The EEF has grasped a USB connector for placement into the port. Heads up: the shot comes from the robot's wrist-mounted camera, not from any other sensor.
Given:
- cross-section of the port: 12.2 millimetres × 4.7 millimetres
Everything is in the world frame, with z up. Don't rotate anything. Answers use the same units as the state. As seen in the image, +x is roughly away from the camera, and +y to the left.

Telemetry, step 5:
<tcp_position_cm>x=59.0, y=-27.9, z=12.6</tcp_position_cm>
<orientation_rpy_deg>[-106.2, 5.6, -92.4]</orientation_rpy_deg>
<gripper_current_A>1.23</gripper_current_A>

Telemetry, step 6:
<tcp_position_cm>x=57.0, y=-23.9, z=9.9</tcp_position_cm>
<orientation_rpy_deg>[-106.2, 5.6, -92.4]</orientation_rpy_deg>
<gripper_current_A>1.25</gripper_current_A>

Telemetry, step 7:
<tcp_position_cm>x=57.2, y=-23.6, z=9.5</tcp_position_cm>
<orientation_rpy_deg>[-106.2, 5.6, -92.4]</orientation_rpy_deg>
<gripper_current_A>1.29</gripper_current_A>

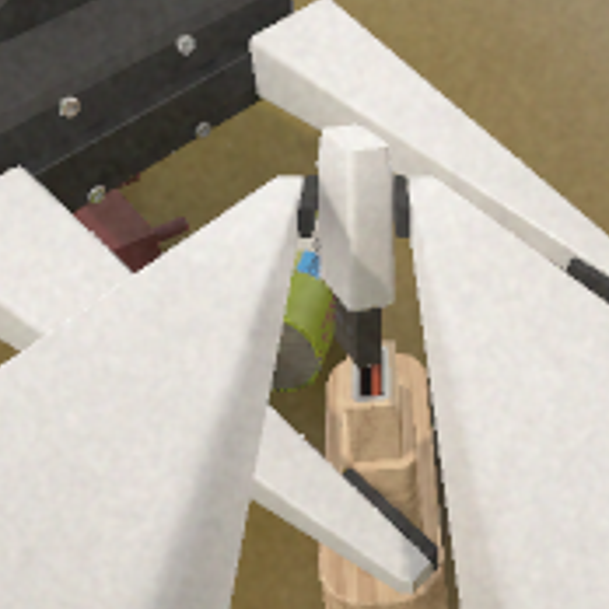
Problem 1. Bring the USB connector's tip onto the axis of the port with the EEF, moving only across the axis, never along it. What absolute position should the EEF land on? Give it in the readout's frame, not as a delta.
x=57.5, y=-23.8, z=9.5
